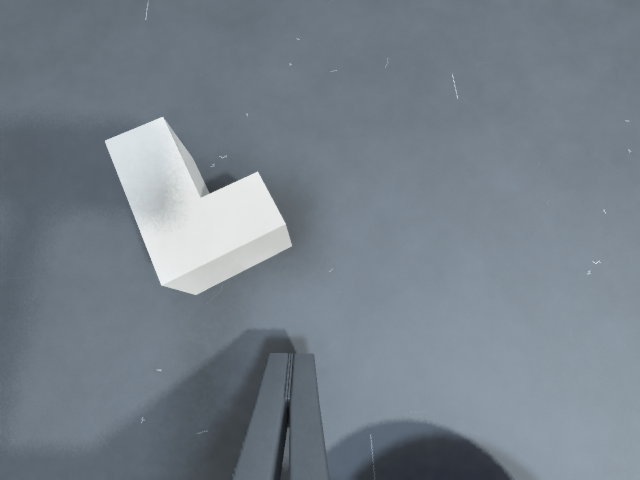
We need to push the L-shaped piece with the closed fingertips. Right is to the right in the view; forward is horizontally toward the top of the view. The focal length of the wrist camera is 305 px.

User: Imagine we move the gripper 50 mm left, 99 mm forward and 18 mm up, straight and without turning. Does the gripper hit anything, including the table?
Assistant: Yes.

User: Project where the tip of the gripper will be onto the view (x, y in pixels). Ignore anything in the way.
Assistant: (183, 139)

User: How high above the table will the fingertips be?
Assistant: 30 mm
